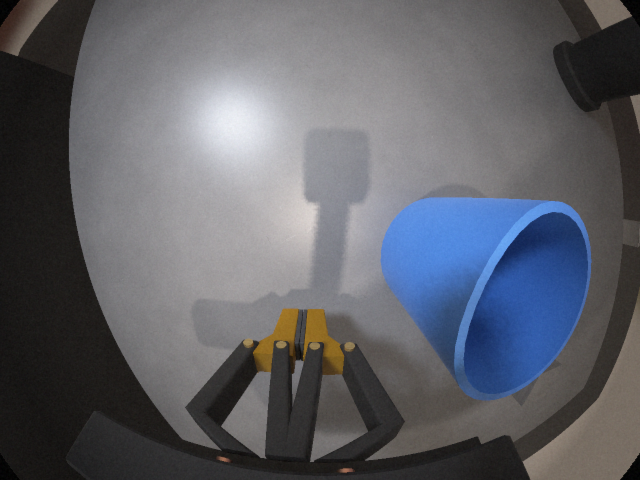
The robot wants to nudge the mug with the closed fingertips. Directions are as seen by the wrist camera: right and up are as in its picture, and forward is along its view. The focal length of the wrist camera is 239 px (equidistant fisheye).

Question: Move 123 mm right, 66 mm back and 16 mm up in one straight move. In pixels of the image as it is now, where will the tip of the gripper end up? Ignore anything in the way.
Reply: (570, 301)

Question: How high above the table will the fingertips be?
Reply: 91 mm

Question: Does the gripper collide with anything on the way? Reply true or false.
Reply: true

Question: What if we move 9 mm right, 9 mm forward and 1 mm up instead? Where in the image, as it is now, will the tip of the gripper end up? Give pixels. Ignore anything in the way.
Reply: (319, 311)
